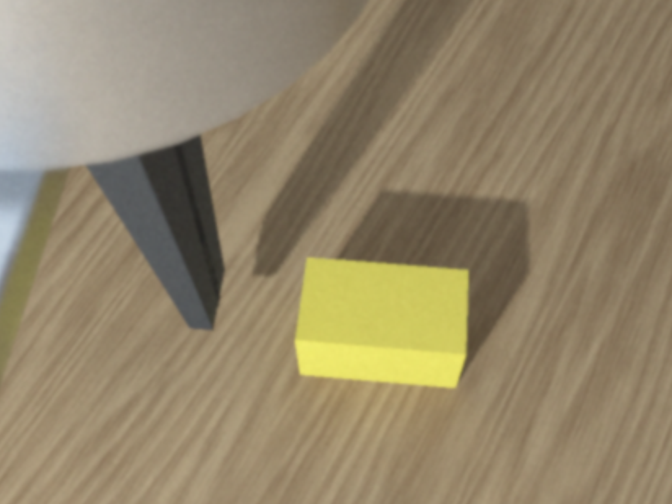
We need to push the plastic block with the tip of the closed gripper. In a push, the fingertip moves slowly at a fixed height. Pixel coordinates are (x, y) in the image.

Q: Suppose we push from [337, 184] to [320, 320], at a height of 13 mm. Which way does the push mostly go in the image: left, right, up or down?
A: down

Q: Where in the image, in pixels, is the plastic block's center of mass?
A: [382, 323]

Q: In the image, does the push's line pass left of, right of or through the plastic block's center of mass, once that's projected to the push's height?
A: Left of it

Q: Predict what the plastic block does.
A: It slides, and turns counterclockwise by about 45° (seen from above).
